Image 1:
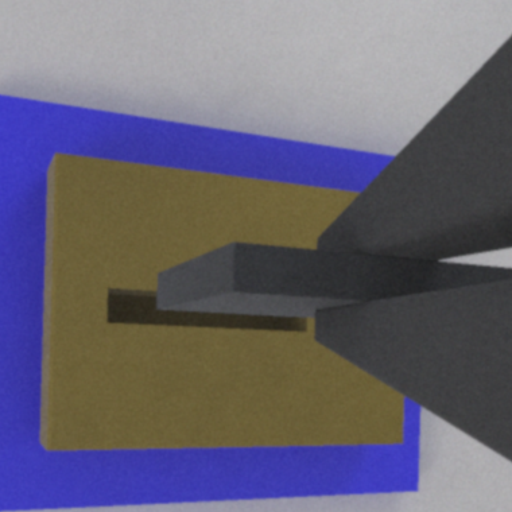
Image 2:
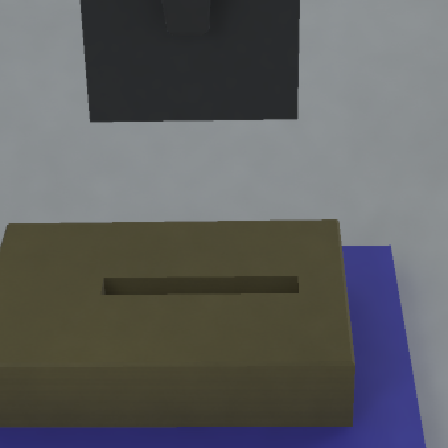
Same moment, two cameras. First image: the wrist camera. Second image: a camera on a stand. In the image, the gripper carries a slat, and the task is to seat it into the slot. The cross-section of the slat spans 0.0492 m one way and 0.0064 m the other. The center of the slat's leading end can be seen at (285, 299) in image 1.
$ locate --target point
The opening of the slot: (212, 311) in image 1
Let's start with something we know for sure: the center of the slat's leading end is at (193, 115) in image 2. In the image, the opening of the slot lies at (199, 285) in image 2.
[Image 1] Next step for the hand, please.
It's lined up and straight, so push it straight in.

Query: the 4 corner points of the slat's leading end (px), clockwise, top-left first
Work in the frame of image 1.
(157, 273), (397, 290), (396, 322), (156, 309)

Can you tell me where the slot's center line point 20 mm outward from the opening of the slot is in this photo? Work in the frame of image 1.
(238, 306)

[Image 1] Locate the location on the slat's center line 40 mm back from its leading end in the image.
(386, 282)

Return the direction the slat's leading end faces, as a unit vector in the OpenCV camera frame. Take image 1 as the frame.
[-0.41, -0.01, 0.91]

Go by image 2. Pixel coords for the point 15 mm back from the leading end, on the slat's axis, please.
(191, 56)

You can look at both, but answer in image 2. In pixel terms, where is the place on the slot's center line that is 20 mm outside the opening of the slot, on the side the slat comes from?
(197, 218)

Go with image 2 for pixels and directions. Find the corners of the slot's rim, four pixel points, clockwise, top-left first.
(103, 277), (297, 275), (298, 293), (100, 294)

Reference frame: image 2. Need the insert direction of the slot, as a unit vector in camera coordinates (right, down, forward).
[0.04, 0.82, 0.57]

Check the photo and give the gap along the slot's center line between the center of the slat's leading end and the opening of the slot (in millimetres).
48.3 mm

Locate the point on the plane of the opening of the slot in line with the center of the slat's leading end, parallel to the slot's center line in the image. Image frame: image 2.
(199, 285)

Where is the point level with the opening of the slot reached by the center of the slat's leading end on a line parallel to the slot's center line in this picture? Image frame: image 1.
(212, 311)
